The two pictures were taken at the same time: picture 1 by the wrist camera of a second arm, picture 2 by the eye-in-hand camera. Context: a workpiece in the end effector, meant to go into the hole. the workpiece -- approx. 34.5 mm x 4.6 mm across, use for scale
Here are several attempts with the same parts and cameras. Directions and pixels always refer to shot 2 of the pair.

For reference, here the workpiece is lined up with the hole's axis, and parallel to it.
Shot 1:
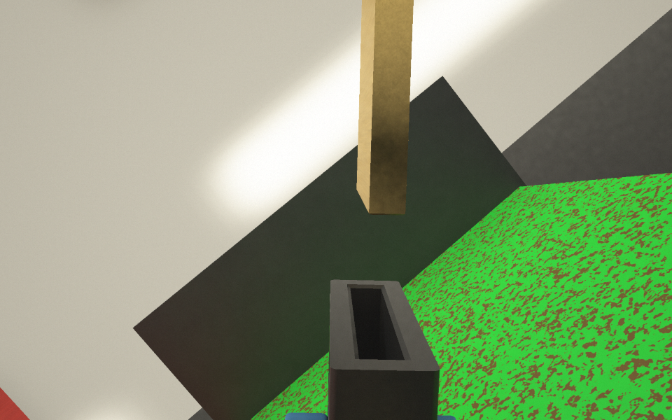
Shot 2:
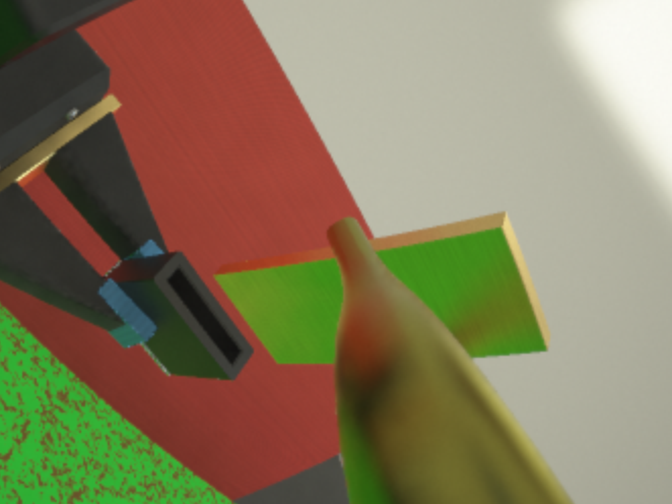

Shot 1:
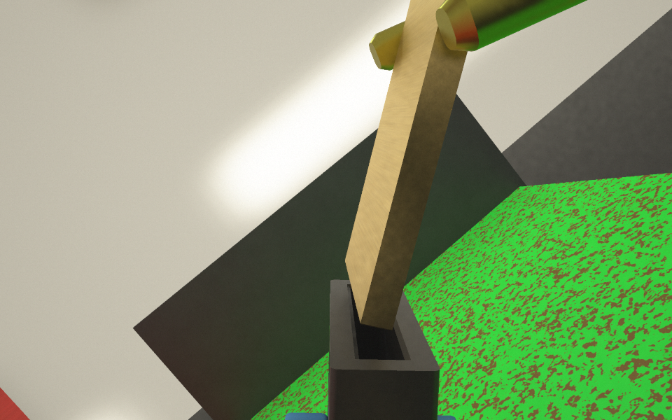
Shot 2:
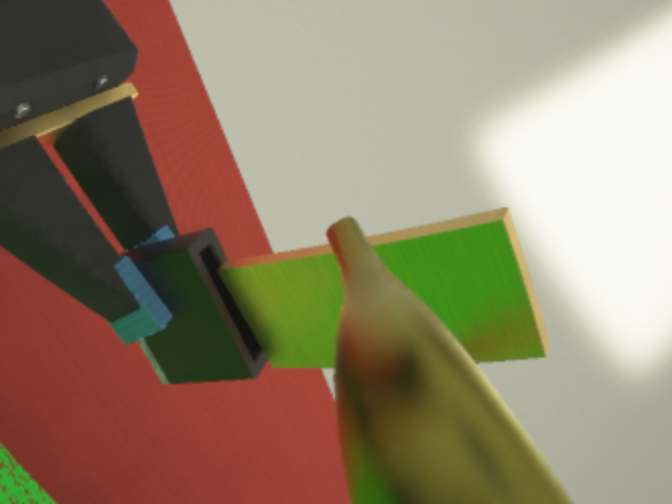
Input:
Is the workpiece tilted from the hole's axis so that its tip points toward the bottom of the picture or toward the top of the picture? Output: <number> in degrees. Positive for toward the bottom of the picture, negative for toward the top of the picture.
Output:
-4.3
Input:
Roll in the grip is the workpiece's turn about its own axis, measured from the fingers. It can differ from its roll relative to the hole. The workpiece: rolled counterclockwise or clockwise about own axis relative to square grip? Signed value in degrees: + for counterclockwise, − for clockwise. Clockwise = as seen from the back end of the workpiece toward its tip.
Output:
-6.6
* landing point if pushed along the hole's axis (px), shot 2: [243, 317]

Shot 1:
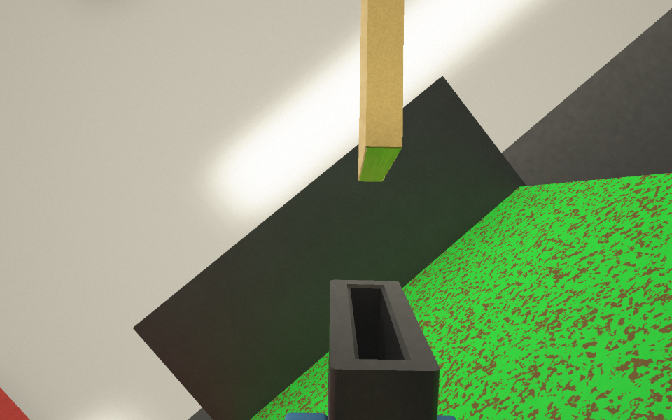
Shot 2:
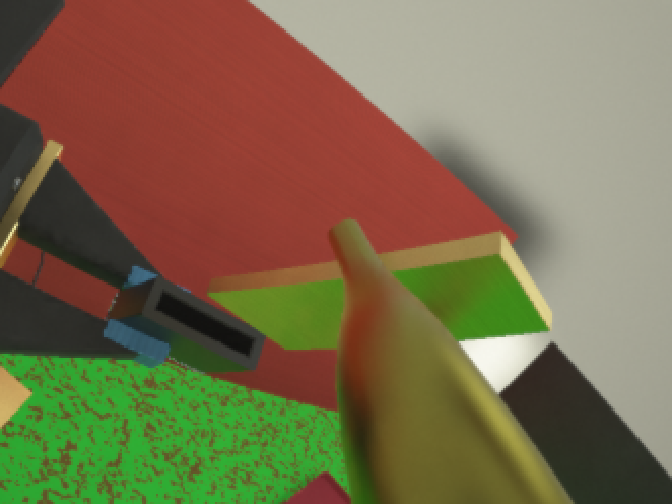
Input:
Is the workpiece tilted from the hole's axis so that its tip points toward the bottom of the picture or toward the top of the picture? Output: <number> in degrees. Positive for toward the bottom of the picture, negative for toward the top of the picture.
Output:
-6.4
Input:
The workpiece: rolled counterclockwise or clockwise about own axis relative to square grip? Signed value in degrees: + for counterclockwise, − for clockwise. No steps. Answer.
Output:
+18.4
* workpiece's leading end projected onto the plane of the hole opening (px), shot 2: [208, 325]

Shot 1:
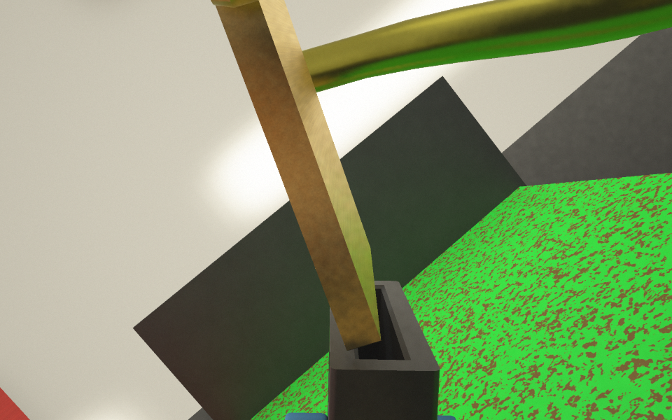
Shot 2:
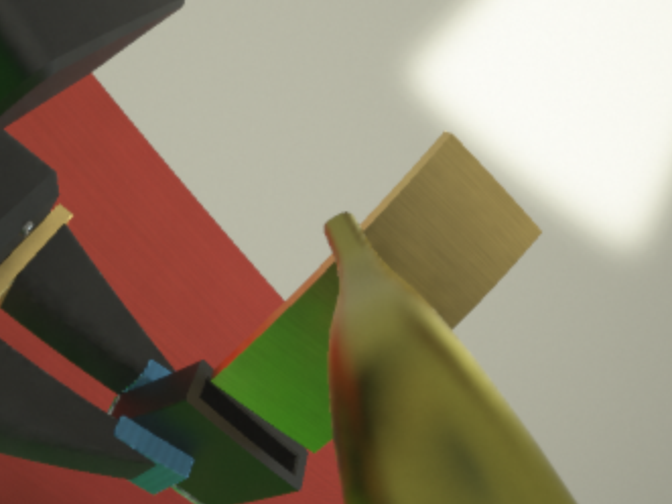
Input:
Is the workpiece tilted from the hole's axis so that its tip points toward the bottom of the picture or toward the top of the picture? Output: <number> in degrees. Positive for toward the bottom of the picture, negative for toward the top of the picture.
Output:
+19.6
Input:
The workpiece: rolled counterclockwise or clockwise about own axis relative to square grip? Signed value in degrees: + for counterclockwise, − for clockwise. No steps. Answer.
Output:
-6.2
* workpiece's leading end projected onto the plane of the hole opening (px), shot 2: [250, 419]

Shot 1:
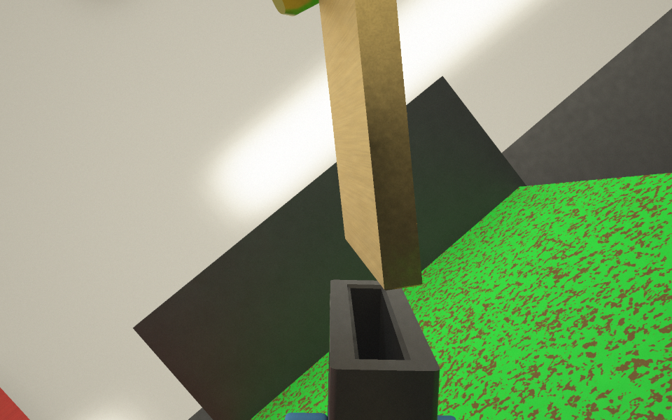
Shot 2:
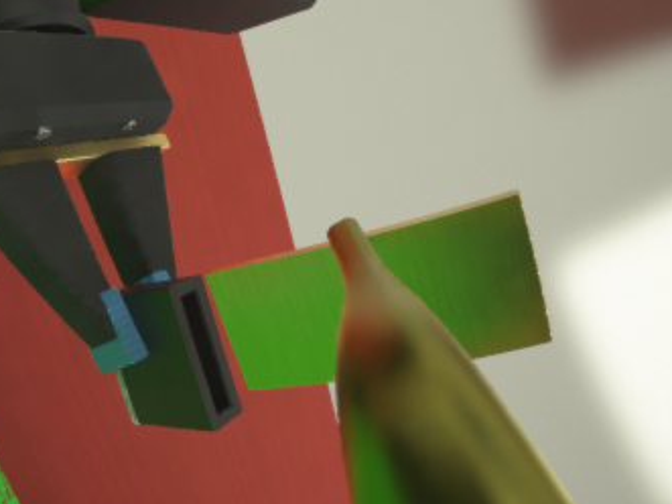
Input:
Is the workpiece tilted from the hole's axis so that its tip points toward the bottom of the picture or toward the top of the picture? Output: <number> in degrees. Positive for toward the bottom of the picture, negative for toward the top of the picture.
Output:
+3.0
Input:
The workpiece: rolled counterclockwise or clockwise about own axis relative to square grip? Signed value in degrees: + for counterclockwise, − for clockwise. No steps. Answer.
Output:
-17.1
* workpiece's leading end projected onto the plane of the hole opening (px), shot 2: [201, 333]
